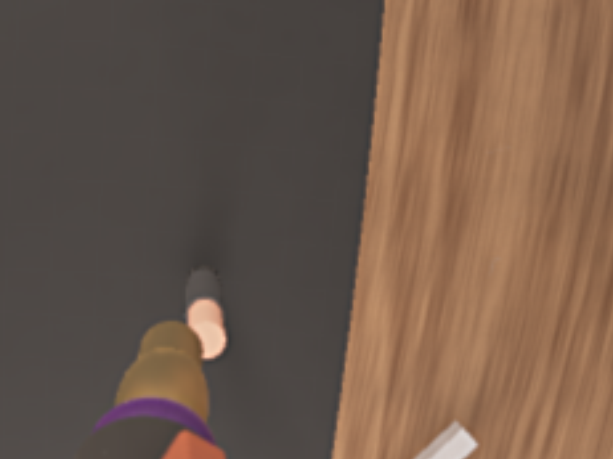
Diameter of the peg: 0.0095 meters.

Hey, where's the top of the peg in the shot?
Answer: [206, 339]
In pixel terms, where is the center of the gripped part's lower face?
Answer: [172, 349]
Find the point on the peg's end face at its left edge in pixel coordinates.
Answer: [187, 339]
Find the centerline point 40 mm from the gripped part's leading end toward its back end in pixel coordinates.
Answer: [156, 437]
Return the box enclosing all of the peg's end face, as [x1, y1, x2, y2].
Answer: [187, 321, 225, 358]
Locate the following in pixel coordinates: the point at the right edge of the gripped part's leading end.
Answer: [203, 350]
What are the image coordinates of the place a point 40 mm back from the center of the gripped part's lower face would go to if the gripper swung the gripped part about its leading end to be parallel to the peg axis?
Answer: [167, 404]
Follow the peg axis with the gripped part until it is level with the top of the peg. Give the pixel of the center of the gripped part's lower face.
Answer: [175, 321]
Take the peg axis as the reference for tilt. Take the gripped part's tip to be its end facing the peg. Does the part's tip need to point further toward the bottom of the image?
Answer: Yes
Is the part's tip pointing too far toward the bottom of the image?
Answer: No
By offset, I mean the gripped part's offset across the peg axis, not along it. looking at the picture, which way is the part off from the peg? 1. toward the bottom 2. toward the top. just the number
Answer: 2
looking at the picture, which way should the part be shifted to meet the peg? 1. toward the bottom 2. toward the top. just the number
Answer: 1
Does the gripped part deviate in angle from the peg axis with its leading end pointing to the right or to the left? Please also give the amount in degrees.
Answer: right, 2.9 degrees
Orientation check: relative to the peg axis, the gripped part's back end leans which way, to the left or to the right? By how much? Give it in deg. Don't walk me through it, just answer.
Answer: left, 2.9 degrees
